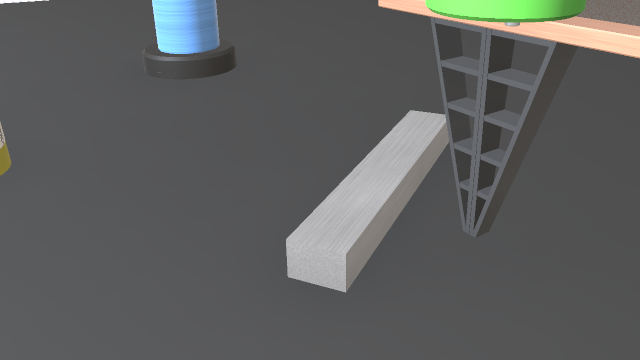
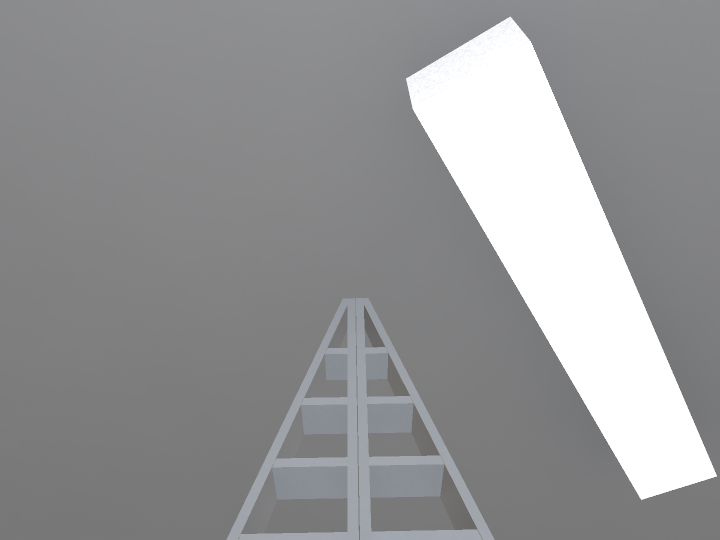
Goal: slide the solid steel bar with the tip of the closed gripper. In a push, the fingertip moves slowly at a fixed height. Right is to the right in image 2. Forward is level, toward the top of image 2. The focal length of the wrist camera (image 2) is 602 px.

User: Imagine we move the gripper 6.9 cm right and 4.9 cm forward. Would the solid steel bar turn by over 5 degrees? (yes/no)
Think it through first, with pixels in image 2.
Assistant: The push goes from (355, 309) to (645, 150).
In image 2, it goes mostly right.
The center of mass is at (591, 315). Projected to the push's height, it's at (596, 326).
The push's line passes above the center of mass.
Pushing right, above the center of mass, turns it clockwise.
Answer: yes

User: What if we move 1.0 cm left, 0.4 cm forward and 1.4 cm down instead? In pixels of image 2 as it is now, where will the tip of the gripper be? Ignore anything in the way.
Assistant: (320, 269)

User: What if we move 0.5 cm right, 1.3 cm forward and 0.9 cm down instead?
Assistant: (371, 251)

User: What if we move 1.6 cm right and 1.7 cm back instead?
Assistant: (409, 351)

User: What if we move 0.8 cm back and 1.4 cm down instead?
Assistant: (355, 299)

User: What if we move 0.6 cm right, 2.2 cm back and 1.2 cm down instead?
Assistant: (374, 335)
